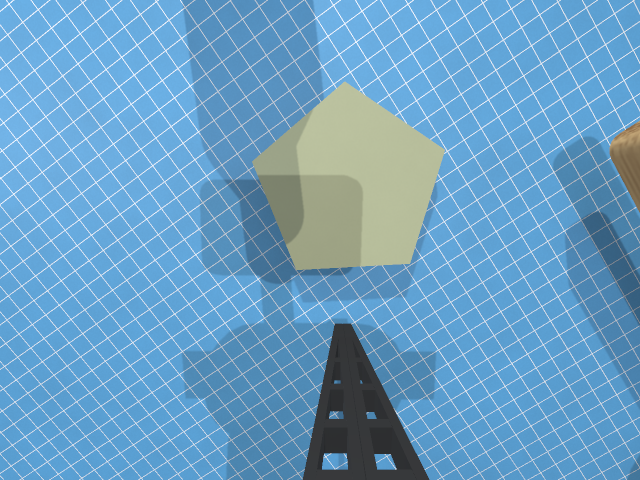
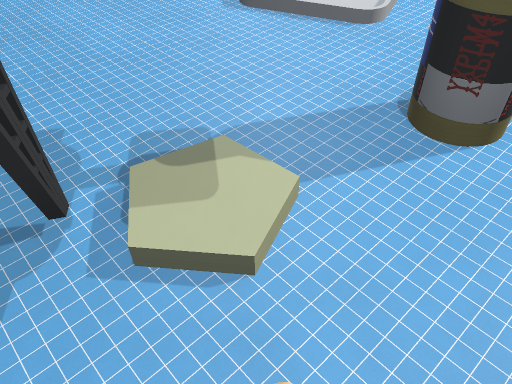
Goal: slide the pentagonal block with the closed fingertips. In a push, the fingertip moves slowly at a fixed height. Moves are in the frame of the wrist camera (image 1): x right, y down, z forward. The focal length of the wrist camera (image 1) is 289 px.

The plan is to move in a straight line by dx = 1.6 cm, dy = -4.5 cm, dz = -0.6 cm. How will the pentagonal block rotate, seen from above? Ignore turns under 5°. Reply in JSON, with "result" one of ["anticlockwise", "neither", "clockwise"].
{"result": "anticlockwise"}
